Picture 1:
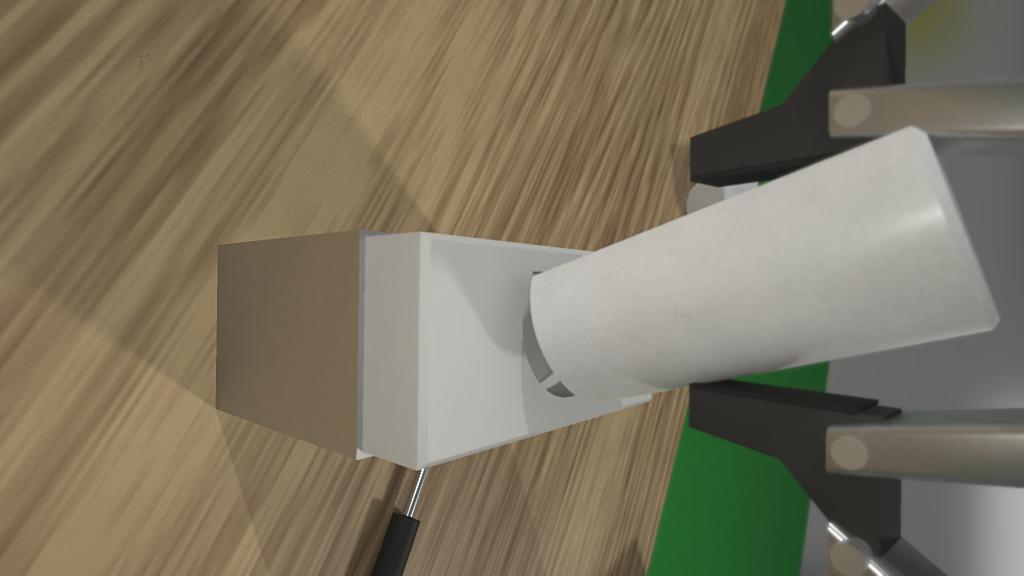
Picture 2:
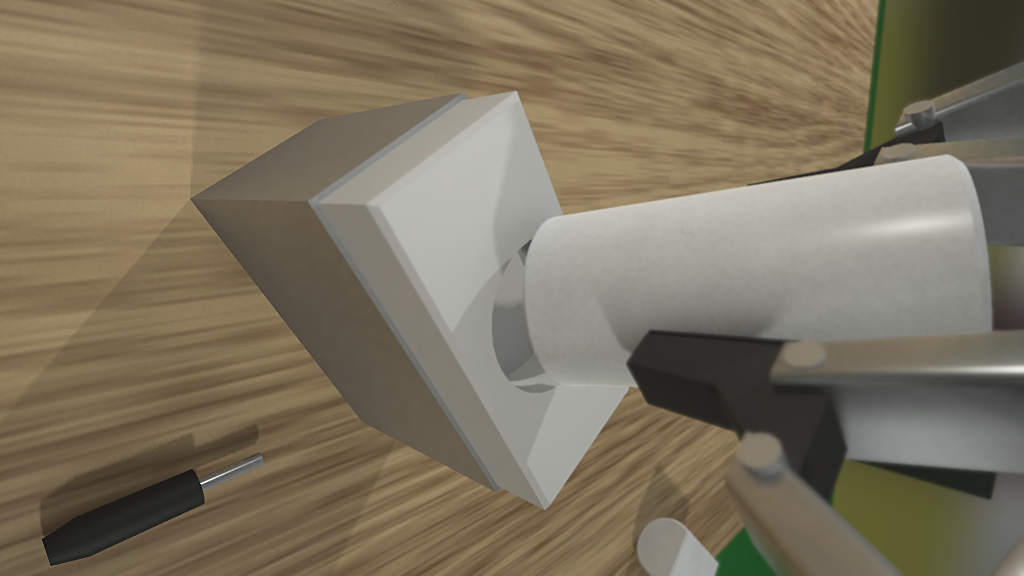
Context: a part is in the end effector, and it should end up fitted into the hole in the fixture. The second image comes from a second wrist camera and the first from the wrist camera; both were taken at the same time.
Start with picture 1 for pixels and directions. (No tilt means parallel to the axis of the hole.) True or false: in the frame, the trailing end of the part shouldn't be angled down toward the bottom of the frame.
False
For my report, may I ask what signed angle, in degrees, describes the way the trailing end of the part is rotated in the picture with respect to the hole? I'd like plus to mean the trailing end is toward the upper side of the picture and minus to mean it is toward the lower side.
+17°
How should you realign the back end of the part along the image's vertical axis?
Tilt it down
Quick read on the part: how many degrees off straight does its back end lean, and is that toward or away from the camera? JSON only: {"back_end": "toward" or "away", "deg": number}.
{"back_end": "toward", "deg": 2}
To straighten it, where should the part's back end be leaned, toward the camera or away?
It should be leaned away from the camera.
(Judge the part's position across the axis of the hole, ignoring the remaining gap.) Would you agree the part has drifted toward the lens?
Yes
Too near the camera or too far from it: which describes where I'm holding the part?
Too near the camera.
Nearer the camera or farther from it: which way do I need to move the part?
Farther from it.
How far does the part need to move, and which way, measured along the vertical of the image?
0.8 mm toward the top
